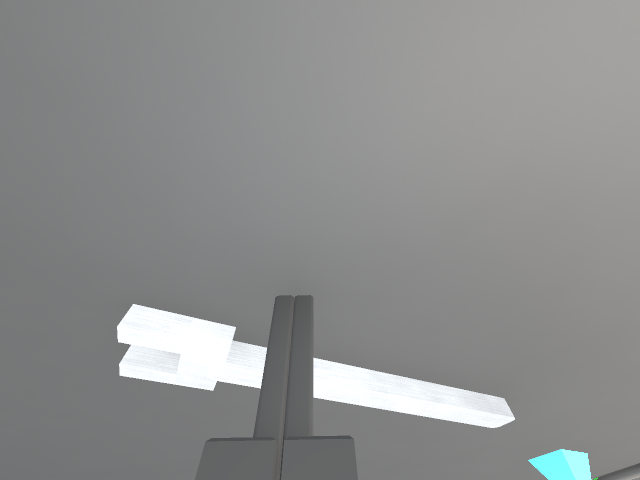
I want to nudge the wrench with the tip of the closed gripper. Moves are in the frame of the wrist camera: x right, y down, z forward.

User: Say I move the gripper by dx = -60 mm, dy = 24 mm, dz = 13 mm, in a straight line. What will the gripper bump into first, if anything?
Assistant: The wrench
